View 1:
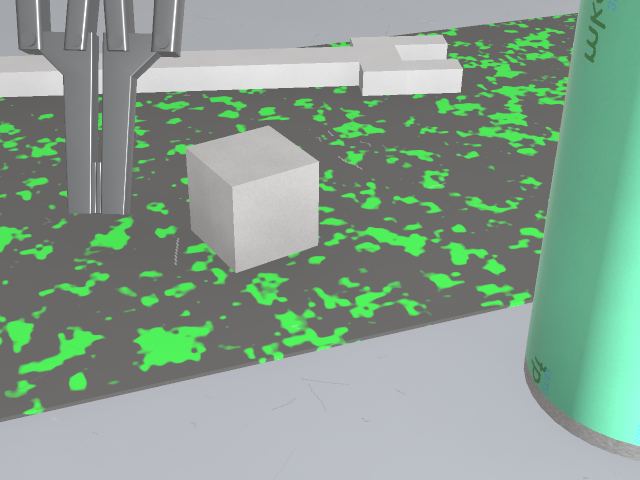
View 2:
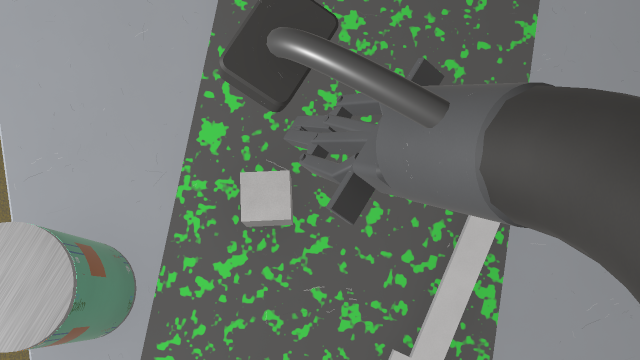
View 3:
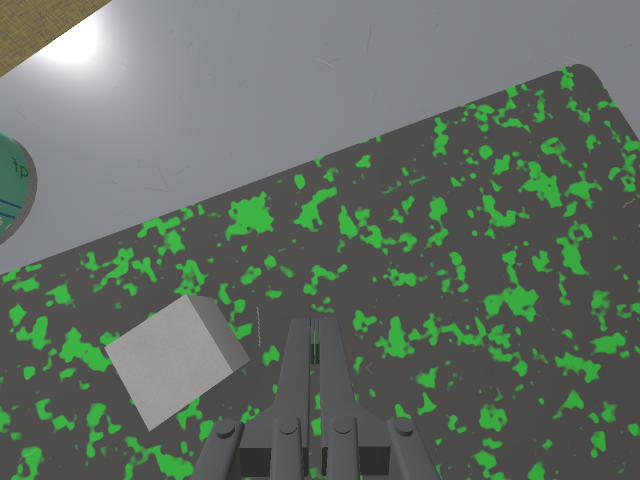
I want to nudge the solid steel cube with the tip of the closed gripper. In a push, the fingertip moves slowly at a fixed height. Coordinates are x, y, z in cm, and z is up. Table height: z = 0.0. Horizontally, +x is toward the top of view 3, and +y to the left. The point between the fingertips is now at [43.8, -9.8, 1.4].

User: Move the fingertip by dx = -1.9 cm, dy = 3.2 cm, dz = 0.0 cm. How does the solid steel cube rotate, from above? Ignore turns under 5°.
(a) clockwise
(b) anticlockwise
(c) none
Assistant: a
